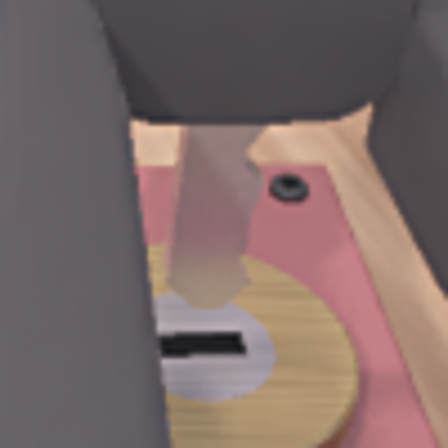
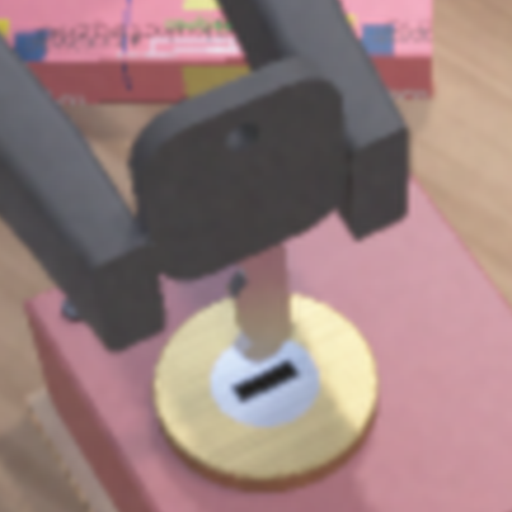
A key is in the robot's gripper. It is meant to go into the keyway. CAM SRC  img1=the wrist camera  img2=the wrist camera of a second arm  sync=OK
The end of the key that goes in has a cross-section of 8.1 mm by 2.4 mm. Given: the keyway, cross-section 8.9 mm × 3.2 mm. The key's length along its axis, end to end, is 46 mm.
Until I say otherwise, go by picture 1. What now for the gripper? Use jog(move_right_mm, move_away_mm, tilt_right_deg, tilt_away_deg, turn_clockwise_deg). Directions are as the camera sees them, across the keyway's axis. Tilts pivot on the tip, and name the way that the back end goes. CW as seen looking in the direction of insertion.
jog(0.0, 0.1, 0, 0, 0)

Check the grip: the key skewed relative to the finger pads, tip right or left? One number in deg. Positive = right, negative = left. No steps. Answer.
1

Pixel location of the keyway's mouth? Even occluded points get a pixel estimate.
(196, 345)

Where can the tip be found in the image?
(204, 298)

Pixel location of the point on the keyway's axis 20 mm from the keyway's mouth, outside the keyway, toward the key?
(224, 178)

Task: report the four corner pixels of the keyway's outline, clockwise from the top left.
(145, 333), (240, 332), (248, 357), (152, 358)

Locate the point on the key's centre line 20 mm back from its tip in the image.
(232, 125)

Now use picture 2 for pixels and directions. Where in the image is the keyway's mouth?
(265, 381)

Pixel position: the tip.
(262, 353)

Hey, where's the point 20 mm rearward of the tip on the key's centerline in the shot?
(250, 252)

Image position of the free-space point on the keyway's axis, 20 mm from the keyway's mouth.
(254, 284)

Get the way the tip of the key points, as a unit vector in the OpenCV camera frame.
[-0.05, 0.46, 0.88]

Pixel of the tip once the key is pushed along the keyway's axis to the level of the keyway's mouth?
(265, 380)

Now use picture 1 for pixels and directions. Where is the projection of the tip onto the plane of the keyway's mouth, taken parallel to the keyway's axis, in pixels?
(196, 345)

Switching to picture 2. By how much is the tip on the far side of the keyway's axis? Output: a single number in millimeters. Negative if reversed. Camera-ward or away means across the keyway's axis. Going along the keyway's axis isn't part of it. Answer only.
0.1

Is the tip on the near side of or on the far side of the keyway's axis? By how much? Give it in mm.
far side, 0.1 mm
